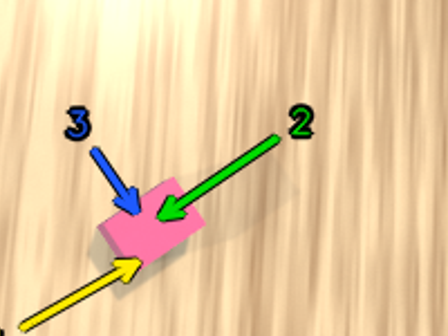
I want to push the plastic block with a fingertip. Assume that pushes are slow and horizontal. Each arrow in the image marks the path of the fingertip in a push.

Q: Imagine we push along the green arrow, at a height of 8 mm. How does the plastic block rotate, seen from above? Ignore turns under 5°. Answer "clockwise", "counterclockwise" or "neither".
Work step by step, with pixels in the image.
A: The push goes from (275, 138) to (162, 216).
In the image, it goes mostly left.
The center of mass is at (149, 225).
The push's line passes through the center of mass.
Pushing left, through the center of mass, slides it with almost no turn.
Answer: neither
